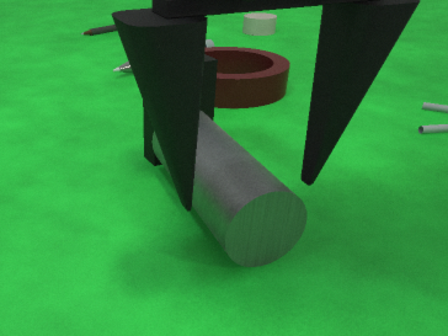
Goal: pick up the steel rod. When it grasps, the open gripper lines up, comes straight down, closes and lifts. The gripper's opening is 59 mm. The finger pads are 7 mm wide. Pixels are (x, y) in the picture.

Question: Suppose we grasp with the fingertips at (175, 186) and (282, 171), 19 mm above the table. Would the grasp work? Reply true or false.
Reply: true
